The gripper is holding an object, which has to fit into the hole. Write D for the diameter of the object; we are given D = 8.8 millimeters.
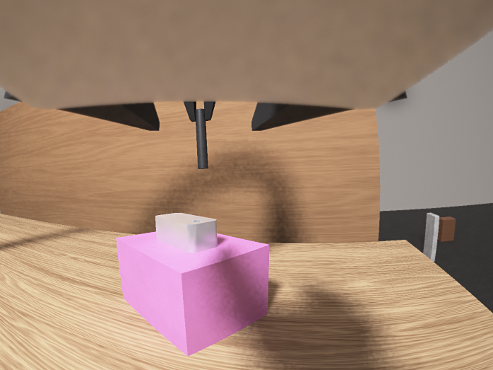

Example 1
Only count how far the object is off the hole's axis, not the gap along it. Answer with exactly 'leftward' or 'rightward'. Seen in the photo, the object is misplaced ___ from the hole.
rightward
